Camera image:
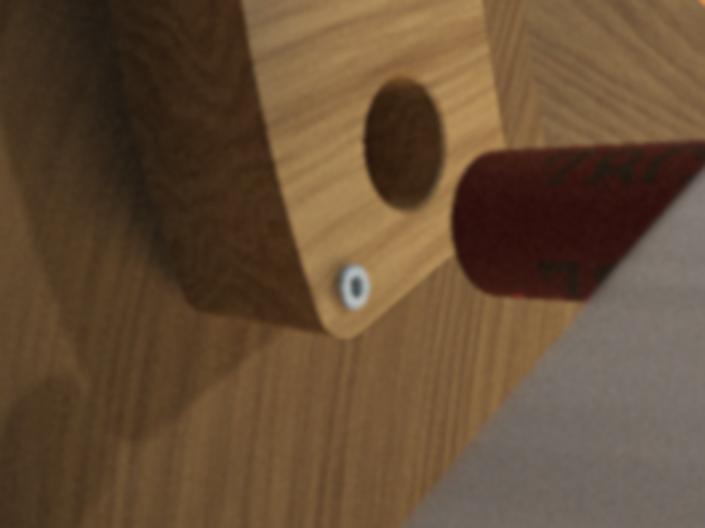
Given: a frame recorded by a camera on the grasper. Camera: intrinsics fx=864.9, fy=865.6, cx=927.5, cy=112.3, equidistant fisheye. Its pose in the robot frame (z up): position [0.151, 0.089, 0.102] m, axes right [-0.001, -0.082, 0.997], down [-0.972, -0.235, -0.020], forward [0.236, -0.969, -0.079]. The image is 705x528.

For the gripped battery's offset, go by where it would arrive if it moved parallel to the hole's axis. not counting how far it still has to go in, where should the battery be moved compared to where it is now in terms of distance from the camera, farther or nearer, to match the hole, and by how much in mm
farther, 11.2 mm
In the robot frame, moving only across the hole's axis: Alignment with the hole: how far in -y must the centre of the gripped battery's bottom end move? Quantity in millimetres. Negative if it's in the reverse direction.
9.7
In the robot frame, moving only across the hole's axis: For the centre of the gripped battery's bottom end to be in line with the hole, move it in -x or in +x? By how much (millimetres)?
10.1 mm +x
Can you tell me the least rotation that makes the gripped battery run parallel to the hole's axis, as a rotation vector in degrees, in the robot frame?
[8, 0, 0]
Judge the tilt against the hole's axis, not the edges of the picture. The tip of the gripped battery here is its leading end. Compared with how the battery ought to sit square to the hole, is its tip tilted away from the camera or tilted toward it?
Away from the camera
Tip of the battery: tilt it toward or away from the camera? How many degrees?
Toward, 8°
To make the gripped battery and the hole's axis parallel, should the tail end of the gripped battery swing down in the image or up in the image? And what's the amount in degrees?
1° down
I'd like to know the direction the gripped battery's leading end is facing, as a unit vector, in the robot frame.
[0.00, -0.15, -0.99]
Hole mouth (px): [407, 143]
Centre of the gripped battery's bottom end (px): [496, 223]
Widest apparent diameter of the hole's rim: 134 px
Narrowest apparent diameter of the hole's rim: 79 px
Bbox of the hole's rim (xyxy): [365, 76, 445, 210]
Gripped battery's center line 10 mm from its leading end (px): [576, 224]
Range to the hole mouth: 10.9 cm
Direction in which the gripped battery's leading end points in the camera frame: [-0.97, 0.06, 0.22]
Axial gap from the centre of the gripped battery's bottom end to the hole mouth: 20.7 mm
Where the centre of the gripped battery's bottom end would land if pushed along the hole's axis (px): [346, 216]
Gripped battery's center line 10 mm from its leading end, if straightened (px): [584, 226]
